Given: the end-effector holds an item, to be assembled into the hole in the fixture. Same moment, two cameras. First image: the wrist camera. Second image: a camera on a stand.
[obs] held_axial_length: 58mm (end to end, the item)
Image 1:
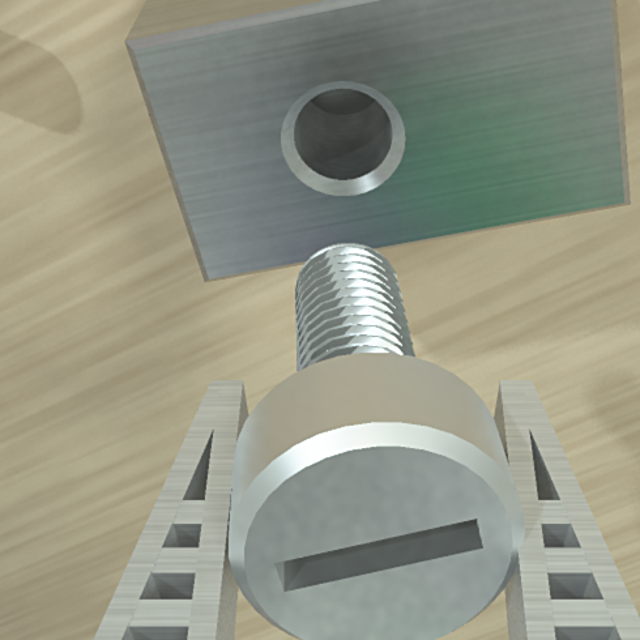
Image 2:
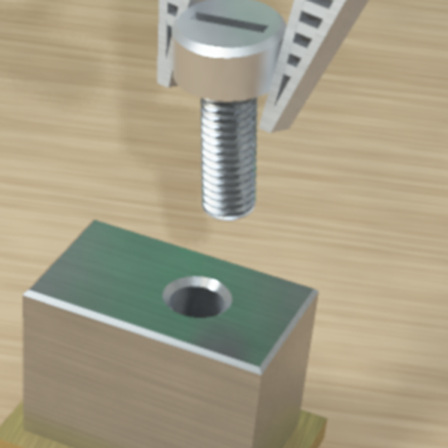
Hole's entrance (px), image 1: (343, 140)
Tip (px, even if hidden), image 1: (346, 287)
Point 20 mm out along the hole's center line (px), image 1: (343, 195)
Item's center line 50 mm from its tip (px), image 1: (372, 502)
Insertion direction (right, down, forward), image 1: [-0.03, -0.53, 0.85]
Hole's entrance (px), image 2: (197, 296)
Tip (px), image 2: (228, 206)
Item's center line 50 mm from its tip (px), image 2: (229, 50)
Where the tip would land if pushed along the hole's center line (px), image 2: (221, 277)
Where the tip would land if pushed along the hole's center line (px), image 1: (345, 209)
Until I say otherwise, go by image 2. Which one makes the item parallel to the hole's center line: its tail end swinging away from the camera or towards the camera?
Away
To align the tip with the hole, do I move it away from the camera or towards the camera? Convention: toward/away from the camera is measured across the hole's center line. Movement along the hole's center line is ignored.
Towards
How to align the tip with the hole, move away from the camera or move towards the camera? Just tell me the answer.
Towards
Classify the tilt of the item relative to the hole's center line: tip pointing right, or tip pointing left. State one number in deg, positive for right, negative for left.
+5
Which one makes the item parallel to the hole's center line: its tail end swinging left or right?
Right
